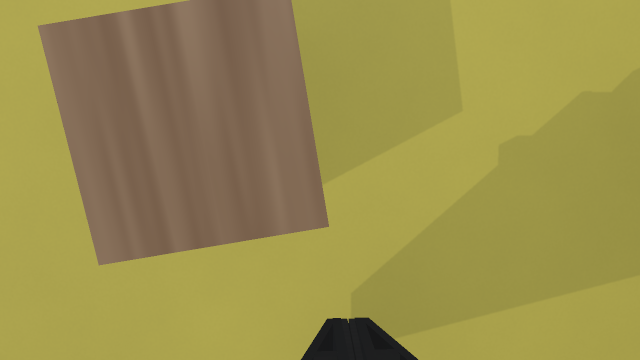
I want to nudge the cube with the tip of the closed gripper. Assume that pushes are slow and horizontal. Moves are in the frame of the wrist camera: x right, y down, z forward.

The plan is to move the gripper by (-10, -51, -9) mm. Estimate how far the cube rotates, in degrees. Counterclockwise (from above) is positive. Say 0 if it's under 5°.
20

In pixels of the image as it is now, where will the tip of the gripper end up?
(309, 155)

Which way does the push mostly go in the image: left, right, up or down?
up

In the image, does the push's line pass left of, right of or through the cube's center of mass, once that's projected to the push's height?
Right of it
